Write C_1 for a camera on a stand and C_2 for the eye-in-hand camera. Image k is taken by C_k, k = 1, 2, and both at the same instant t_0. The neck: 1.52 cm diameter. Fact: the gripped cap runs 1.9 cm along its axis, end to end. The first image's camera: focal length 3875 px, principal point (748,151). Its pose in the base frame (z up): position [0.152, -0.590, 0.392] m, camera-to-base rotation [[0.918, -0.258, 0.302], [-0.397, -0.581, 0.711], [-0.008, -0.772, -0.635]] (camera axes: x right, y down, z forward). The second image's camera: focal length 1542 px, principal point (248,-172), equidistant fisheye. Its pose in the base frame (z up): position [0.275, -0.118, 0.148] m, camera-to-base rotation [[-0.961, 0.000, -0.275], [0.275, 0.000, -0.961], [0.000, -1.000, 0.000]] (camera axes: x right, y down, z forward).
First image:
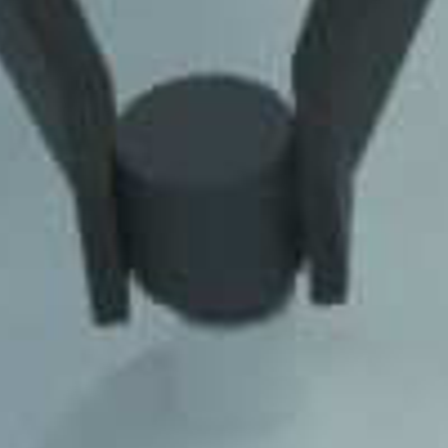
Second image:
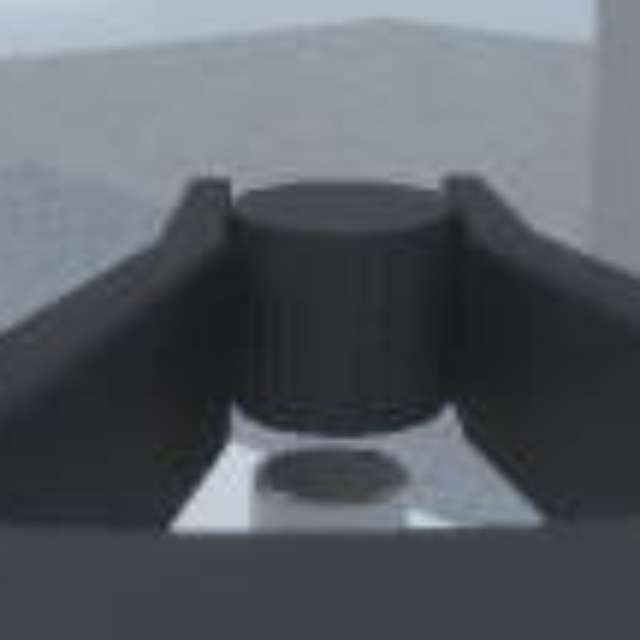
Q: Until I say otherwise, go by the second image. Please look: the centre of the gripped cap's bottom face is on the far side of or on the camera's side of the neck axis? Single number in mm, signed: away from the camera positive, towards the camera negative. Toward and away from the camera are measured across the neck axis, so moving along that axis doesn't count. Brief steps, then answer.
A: The second image: lower end at (339,397), neck at (330,474)
The first image: lower end at (219,256), neck at (232,288)
Let g be the gap along the axis, d the offset away from the second image's camera, and s the offset to the right in the second image
s ≈ 0.8 mm
In the second image it looks 7.4 mm out along the axis: 0.91 g + 0.41 d = 7.4
In the first image it looks 3.9 mm out along the axis: 0.76 g - 0.65 d + 0.07 s = 3.9
Solving: g = 7.1 mm, d = 2.4 mm
So: 2.4
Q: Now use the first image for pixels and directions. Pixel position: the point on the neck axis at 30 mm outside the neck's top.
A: (207,91)
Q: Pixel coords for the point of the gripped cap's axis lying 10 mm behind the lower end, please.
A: (210,191)
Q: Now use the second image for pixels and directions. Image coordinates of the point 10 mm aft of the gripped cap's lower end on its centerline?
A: (341,299)
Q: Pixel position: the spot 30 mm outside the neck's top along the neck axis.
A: (334,172)
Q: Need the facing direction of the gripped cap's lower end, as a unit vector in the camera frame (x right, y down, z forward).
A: [0.00, 1.00, 0.00]
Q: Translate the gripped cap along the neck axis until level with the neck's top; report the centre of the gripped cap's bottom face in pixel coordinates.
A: (338,464)
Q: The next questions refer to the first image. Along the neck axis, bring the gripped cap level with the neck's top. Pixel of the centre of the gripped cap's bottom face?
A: (224,302)
